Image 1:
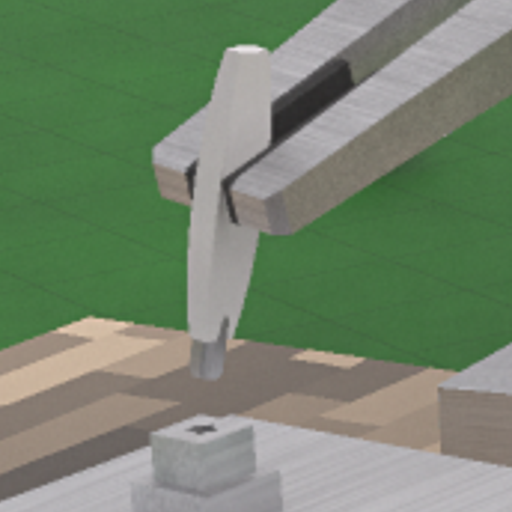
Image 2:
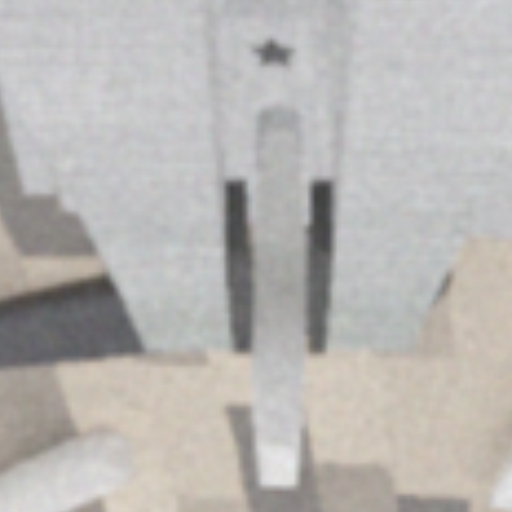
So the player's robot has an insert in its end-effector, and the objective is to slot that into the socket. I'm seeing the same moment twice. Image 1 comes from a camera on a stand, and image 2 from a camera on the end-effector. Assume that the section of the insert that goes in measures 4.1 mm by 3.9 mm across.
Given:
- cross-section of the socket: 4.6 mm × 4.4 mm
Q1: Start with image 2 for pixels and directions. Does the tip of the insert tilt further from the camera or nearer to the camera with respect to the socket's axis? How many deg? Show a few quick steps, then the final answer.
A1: If it were straight, the insert would be seen about 52° from end-on
It's seen about 43° from end-on
Its rear end leans 52 - 43 = 9° nearer to the camera, so its tip points further from the camera
Answer: 9 degrees further
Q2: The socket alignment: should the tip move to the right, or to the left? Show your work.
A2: Tip at (278, 112), socket at (273, 53)
Gap along the axis ≈ 6.6 mm
Pushed straight in, it lands at (287, 54)
Its miss has a component of 14.5 px to the right
Scale that way ≈ 11.23 px/mm
Offset = 14.5 / 11.23 = 1.3 mm
Answer: Left
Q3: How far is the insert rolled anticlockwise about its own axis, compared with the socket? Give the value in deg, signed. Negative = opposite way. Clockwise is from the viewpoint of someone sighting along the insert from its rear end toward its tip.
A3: -4
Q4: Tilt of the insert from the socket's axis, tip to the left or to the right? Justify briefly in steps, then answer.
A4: Tip at (278, 112)
30 mm back along its center line: (278, 373)
If it were straight, that would be at (233, 405)
The difference has a component of 38.8 px to the right
At about 12.63 px/mm, that's 38.8 / 12.63 = 3.1 mm
Its rear end leans asin(3.1 / 30) = 6° that way, so its tip points to the left
Answer: Left
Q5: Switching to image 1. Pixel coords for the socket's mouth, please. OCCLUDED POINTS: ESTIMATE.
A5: (201, 429)
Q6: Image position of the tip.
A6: (205, 377)
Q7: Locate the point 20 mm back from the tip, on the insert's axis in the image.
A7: (226, 212)
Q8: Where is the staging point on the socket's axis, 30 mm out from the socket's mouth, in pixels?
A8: (183, 183)
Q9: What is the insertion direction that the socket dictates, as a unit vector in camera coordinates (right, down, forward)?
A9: [0.07, 0.94, 0.34]
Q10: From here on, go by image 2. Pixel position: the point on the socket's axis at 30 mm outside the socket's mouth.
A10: (228, 334)
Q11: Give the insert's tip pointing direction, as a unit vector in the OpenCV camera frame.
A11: [0.00, -0.74, 0.67]
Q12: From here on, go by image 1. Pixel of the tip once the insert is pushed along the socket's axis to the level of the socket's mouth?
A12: (209, 430)
